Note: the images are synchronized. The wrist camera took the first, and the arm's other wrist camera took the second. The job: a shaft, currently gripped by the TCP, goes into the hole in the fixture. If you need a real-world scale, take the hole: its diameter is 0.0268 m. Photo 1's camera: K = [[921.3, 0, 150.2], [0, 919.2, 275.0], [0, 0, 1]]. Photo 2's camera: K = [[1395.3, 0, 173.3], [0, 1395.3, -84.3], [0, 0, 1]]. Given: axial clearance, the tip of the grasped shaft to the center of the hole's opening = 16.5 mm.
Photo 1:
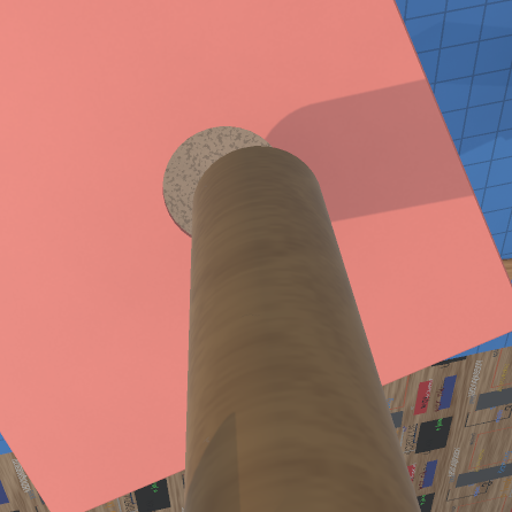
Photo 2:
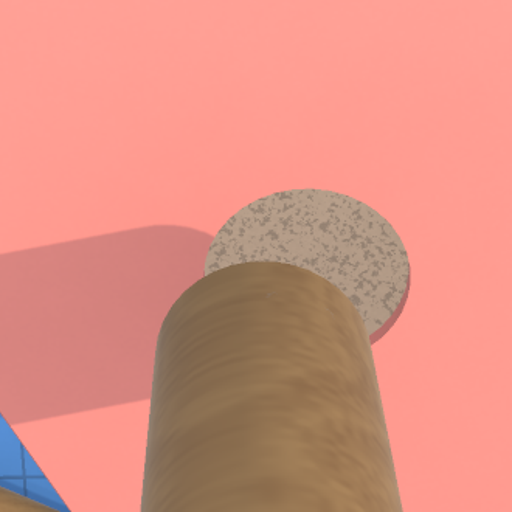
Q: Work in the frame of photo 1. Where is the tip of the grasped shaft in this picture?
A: (257, 207)
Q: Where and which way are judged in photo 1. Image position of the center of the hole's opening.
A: (224, 187)
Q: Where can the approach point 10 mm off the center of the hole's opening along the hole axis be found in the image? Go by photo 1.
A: (226, 199)
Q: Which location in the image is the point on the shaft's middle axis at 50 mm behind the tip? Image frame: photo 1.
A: (274, 335)
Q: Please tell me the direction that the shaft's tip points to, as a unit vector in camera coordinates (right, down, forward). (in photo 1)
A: [0.05, -0.45, 0.89]
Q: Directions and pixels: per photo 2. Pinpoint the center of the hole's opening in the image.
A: (306, 278)
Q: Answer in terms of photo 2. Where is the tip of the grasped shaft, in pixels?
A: (263, 360)
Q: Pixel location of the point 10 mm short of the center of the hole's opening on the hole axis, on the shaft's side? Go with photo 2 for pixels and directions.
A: (310, 326)
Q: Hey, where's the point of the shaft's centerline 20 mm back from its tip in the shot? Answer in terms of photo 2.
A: (268, 461)
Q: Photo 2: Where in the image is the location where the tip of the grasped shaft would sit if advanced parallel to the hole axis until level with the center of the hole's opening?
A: (261, 279)
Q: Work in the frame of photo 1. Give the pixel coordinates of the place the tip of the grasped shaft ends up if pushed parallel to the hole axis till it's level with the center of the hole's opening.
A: (251, 187)
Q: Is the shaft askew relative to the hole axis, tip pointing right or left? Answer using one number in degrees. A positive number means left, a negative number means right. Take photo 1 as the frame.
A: -0.8
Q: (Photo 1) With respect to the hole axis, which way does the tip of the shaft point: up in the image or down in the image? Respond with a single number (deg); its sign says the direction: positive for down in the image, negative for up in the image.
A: -7.1
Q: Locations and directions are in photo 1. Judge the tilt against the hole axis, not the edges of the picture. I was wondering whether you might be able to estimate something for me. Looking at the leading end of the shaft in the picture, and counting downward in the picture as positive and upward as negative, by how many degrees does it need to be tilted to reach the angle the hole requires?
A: +7.1°
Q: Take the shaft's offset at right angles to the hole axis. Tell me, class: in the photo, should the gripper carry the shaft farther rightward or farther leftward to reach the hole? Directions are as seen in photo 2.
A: It should carry it farther rightward.
